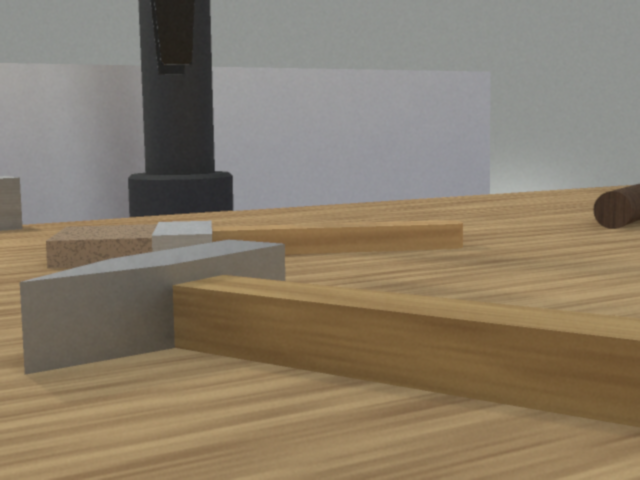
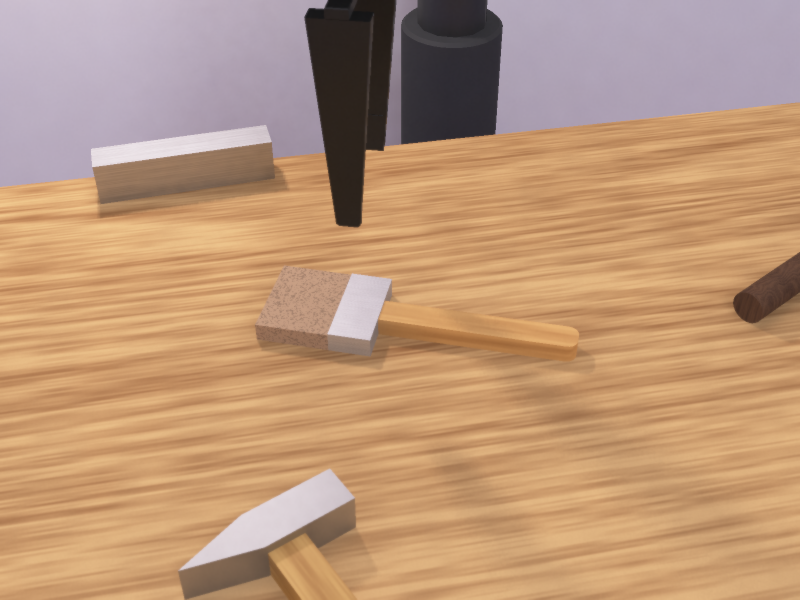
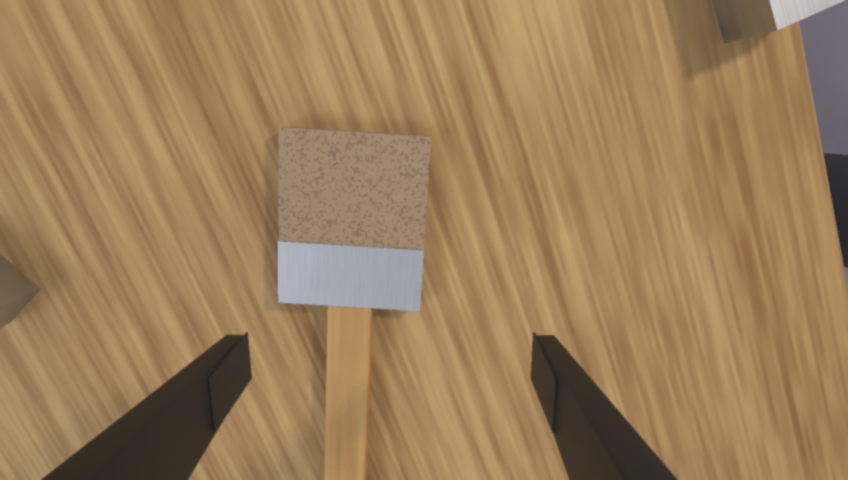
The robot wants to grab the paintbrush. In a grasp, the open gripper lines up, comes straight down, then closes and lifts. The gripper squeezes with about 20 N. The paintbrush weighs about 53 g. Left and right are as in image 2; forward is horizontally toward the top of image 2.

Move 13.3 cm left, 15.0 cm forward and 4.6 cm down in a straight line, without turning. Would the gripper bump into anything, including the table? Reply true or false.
false
